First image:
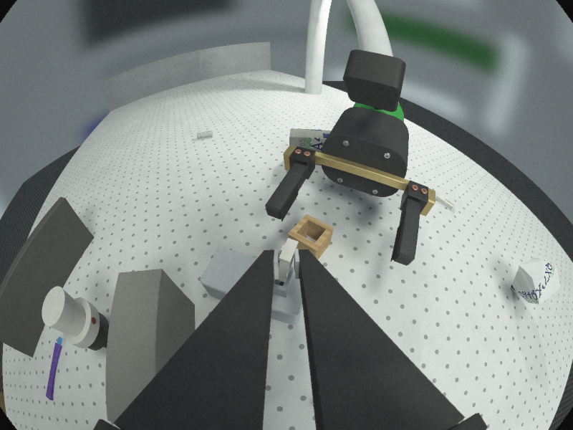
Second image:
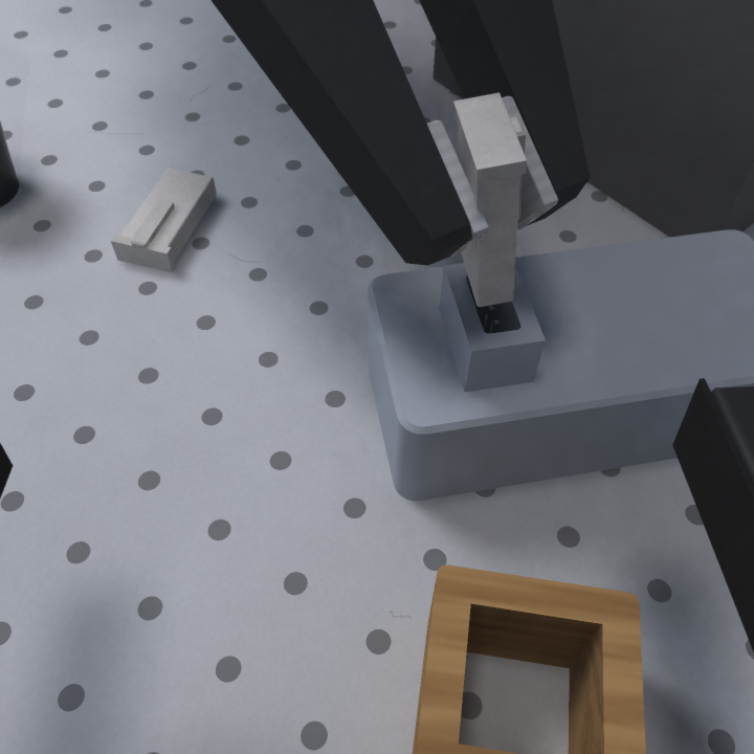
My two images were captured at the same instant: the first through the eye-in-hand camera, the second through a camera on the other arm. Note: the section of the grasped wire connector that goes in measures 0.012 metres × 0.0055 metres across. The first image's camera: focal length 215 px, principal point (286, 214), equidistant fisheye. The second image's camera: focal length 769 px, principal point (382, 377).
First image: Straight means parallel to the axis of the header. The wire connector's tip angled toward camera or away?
away
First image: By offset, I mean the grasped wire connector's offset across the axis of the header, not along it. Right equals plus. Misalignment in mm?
1.6 mm
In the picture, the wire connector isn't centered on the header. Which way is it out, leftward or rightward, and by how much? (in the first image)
Rightward, 1.6 mm
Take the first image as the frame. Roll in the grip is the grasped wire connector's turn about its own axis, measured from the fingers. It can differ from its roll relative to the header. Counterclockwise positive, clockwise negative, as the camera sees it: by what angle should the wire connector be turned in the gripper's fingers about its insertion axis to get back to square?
20°
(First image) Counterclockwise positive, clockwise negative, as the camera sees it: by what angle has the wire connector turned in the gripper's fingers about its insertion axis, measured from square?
-20°
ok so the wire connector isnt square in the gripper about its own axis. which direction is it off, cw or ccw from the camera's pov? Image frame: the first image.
cw
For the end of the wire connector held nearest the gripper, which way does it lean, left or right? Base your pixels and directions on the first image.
right
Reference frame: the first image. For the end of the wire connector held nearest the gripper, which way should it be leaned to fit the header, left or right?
left
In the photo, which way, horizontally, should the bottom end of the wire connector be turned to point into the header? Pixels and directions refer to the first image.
Right
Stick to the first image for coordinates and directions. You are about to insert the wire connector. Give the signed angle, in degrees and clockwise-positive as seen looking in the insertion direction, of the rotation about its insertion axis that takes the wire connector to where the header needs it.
-2°
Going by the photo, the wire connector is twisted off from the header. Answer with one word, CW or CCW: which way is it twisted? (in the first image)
CW
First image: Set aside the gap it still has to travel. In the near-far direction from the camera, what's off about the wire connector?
It's too near the camera.
